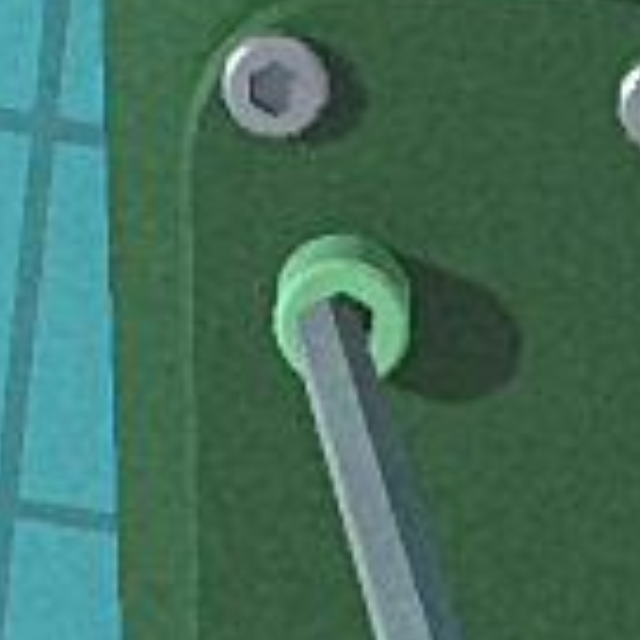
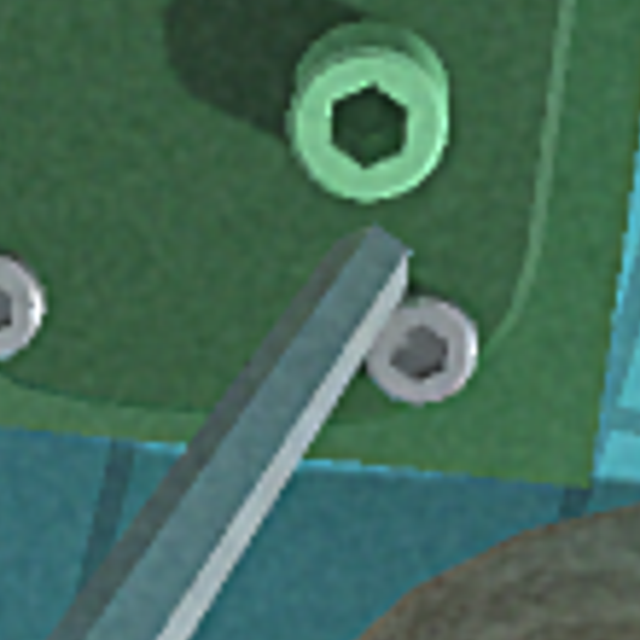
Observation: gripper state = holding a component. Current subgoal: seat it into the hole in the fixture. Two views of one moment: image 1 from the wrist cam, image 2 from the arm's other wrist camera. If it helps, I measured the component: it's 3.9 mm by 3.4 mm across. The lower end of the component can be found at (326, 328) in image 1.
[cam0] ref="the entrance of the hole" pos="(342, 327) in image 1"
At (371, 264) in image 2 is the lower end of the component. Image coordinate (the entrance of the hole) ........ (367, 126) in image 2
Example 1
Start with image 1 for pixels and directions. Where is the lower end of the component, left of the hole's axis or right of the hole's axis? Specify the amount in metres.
0.001 m left

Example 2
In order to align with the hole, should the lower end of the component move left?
no

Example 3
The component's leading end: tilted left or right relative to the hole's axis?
left

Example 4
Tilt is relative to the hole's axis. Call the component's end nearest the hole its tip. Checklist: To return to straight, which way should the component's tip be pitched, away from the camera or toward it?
The tip should be pitched 5° away from the camera.

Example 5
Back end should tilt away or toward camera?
toward

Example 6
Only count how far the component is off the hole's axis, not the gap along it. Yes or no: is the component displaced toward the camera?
Yes
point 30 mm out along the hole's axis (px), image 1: (337, 542)
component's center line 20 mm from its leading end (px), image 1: (379, 507)
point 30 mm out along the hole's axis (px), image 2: (349, 347)
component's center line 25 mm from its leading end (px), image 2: (274, 407)
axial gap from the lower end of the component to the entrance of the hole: 0.010 m
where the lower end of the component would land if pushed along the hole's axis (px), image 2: (376, 196)
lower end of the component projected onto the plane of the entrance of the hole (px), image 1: (328, 267)
